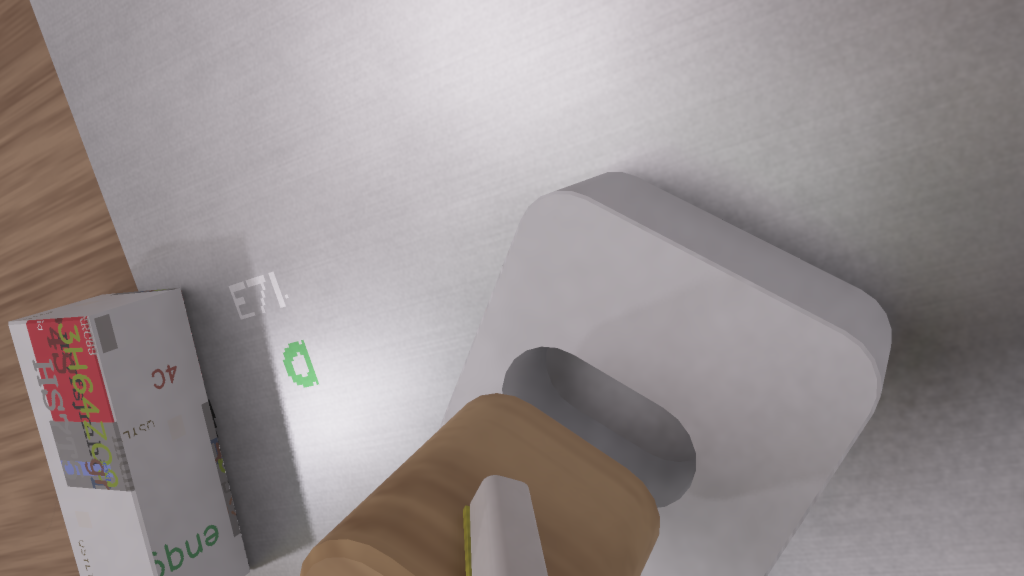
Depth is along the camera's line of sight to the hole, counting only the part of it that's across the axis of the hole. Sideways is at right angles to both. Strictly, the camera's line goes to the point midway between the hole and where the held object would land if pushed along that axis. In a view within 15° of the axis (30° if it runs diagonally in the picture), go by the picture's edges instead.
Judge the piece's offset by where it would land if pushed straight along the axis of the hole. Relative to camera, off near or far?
Far
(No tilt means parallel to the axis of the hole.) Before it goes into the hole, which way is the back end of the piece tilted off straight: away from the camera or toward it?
The back end is tilted 2° away from the camera.
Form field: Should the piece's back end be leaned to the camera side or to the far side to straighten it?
The back end should be leaned 2° to the camera side.
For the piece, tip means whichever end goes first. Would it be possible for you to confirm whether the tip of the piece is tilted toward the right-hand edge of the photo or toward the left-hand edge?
It is tilted toward the left-hand edge.
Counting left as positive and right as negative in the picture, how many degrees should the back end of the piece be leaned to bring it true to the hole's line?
4°
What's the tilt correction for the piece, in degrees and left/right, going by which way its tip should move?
4° right
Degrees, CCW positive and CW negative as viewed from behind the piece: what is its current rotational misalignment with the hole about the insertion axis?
-5°
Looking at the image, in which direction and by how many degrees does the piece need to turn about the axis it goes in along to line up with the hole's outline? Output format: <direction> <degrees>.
counterclockwise 5
